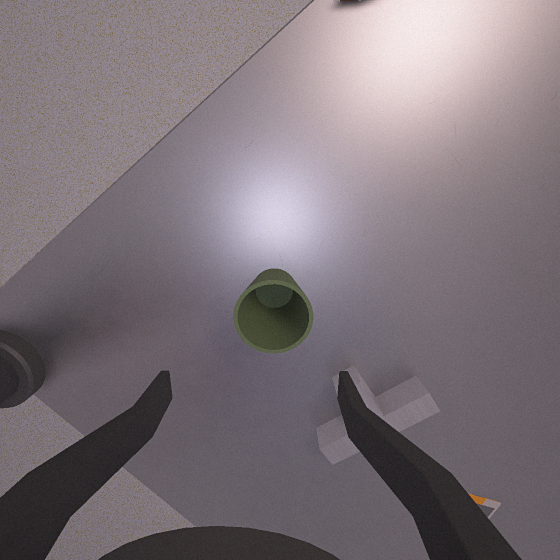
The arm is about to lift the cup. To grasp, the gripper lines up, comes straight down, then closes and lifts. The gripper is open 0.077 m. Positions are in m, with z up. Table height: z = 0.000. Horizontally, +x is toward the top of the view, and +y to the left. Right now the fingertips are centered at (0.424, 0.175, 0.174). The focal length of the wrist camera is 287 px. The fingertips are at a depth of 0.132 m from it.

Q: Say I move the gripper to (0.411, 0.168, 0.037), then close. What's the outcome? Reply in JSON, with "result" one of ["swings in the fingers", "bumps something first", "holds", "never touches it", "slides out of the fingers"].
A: {"result": "holds"}
